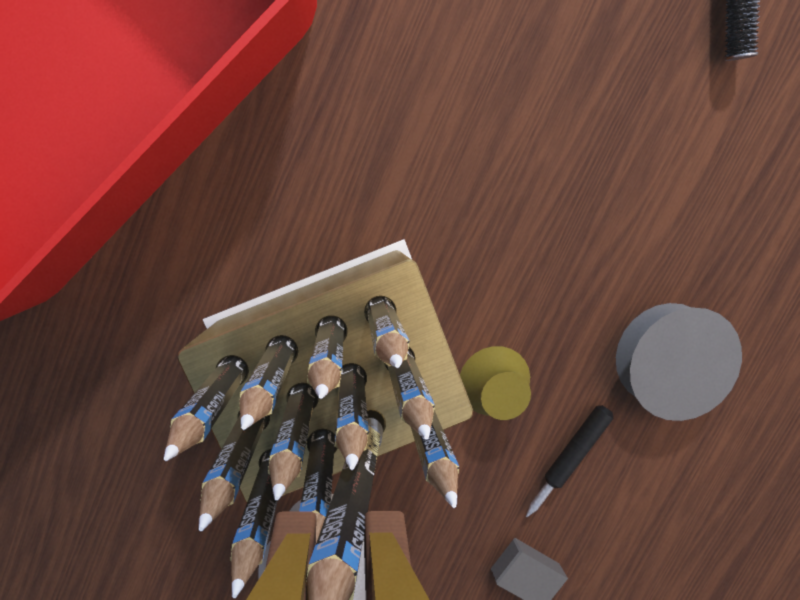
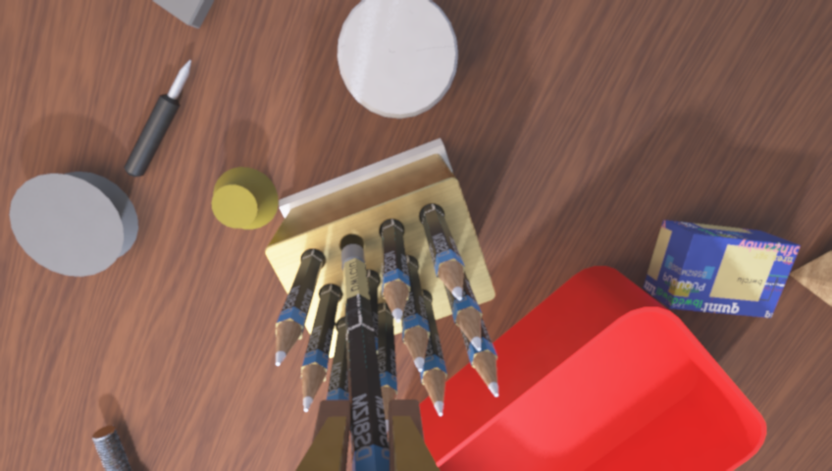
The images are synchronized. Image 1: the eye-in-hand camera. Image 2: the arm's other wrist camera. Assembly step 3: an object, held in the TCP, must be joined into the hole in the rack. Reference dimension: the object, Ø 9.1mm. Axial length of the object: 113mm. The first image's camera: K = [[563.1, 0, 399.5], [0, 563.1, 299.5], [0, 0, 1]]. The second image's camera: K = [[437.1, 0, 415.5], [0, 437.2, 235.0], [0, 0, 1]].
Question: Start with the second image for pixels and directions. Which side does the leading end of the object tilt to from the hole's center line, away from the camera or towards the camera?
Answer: Towards
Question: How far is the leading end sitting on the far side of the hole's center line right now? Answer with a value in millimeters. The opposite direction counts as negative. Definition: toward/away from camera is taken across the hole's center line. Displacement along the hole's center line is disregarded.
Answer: 0.3
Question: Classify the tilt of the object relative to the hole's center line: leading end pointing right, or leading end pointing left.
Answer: Left
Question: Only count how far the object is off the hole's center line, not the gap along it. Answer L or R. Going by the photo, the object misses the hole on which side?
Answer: R
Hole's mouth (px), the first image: (370, 424)
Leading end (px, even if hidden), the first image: (369, 430)
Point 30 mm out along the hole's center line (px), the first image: (374, 462)
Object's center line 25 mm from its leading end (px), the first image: (363, 452)
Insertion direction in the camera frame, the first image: [-0.09, -0.15, 0.98]
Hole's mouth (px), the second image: (352, 245)
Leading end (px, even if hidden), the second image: (352, 252)
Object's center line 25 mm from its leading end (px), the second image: (356, 289)
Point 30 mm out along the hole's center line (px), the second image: (347, 278)
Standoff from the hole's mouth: 6.8 mm
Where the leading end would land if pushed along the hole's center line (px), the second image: (353, 246)
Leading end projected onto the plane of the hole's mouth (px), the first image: (368, 423)
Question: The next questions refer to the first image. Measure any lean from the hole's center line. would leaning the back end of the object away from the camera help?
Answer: yes
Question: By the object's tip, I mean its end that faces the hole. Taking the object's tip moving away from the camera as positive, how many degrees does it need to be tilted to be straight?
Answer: -8°
